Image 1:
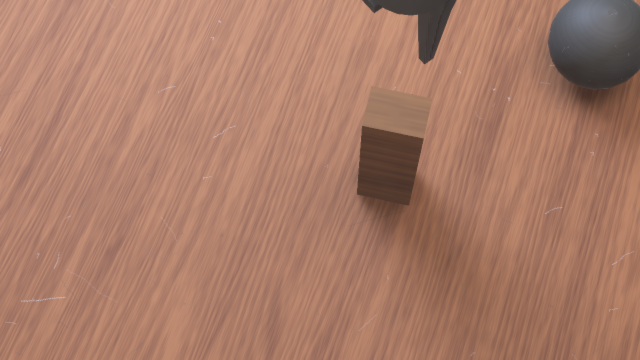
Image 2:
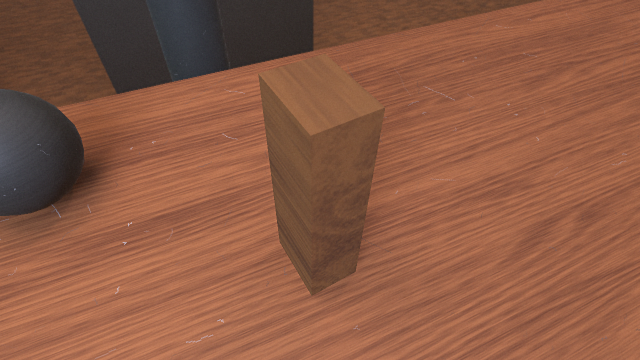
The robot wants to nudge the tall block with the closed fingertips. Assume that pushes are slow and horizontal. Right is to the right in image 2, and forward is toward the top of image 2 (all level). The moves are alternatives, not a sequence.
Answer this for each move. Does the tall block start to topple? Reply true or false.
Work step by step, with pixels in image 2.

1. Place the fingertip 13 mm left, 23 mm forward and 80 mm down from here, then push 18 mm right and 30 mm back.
Center of mass: (317, 193)
Path: (264, 87) to (301, 132)
The push is 96 mm up, and the edge of the base is 20 mm past the center of mass.
Tipping takes table friction over about 0.2, and most tables have more.
Answer: true

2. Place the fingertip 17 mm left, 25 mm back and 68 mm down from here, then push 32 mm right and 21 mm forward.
Center of mass: (317, 193)
Path: (235, 139) to (328, 102)
The push is 109 mm up, and the edge of the base is 14 mm past the center of mass.
Tipping takes table friction over about 0.1, and most tables have more.
Answer: true
